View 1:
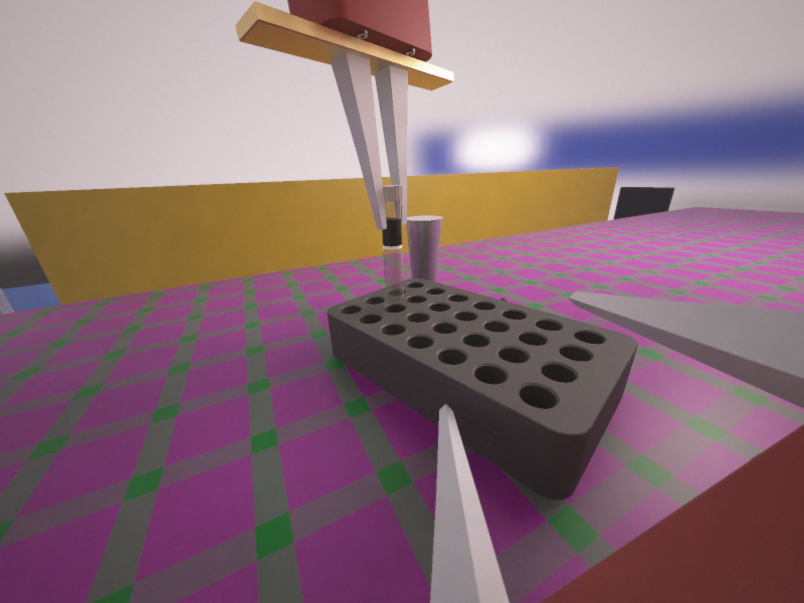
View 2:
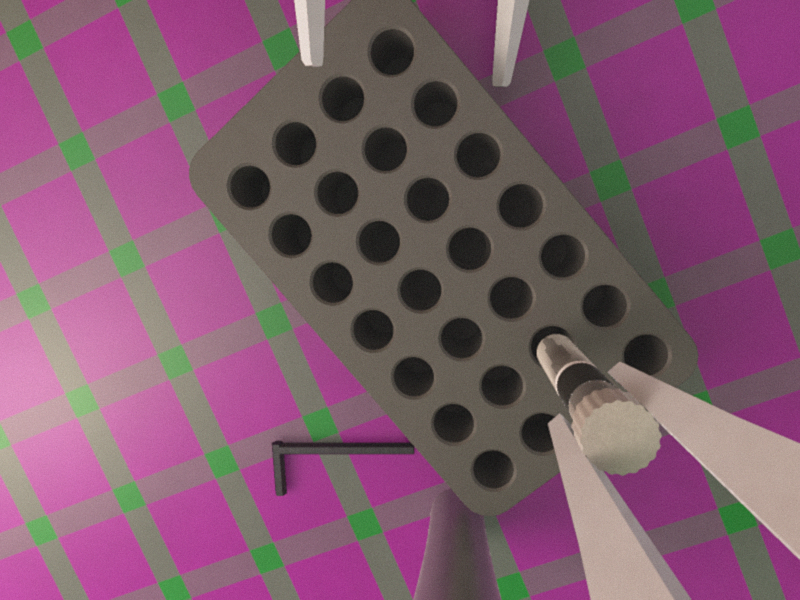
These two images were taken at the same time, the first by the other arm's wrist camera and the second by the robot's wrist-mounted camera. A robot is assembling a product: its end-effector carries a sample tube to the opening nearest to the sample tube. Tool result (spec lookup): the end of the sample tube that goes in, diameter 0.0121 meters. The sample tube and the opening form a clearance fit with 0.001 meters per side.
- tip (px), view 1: (394, 299)
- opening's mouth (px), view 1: (394, 307)
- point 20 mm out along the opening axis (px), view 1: (393, 280)
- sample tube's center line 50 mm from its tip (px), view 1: (391, 223)
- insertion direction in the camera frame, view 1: [0.04, 0.92, 0.39]
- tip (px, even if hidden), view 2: (555, 352)
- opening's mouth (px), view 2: (552, 347)
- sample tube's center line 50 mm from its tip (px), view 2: (593, 401)
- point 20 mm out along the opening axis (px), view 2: (564, 362)
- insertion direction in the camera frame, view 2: [0.10, -0.14, 0.99]
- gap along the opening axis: 6.2 mm
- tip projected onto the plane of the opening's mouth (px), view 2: (552, 347)
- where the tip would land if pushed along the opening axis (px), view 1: (395, 307)
